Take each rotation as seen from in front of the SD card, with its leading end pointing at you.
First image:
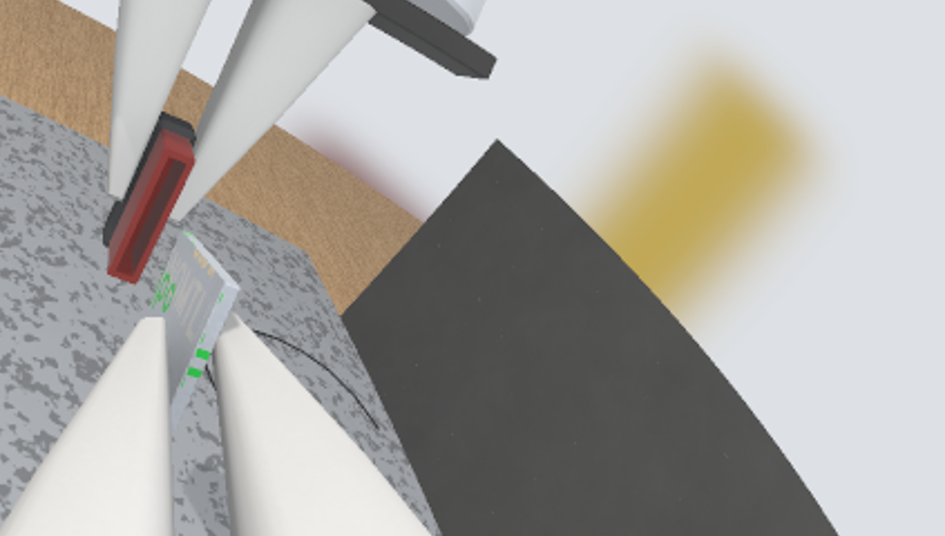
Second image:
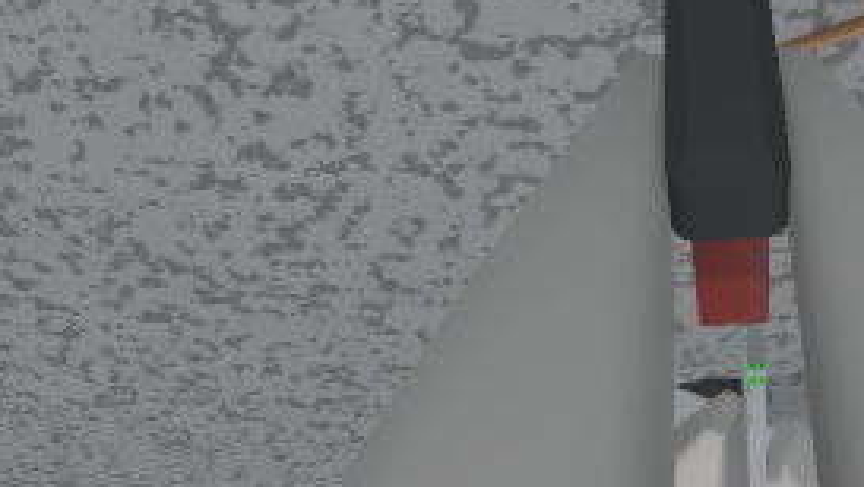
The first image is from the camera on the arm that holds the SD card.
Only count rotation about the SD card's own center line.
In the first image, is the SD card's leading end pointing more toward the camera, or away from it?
away
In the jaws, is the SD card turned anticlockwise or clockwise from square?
anticlockwise
